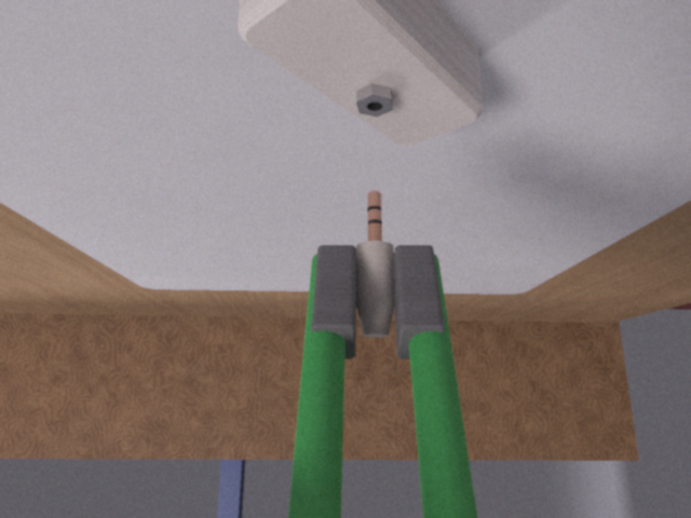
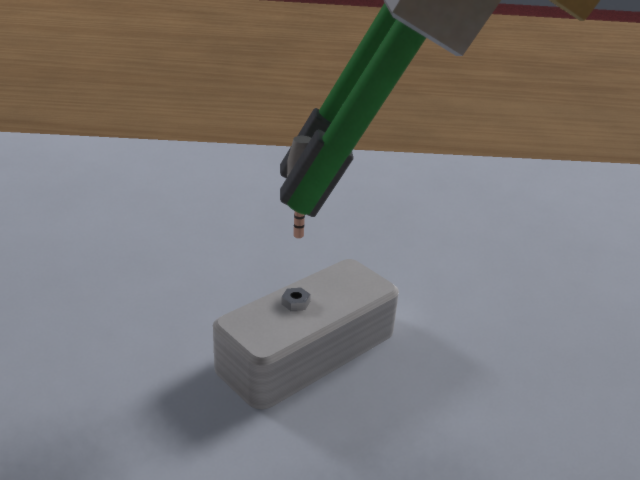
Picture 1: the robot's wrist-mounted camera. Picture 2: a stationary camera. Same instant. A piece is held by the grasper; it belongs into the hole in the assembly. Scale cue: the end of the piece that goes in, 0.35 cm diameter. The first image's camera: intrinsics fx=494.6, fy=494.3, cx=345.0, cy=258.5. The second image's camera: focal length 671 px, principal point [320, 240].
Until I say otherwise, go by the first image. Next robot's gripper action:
It's lined up and straight, so guide it straight in.
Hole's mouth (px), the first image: [374, 106]
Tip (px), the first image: [374, 192]
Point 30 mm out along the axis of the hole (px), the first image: [375, 214]
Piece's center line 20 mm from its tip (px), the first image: [375, 270]
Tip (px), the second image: [298, 236]
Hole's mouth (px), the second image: [296, 295]
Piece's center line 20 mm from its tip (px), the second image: [300, 183]
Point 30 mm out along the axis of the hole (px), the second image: [299, 222]
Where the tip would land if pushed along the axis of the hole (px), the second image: [296, 294]
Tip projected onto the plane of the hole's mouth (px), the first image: [373, 106]
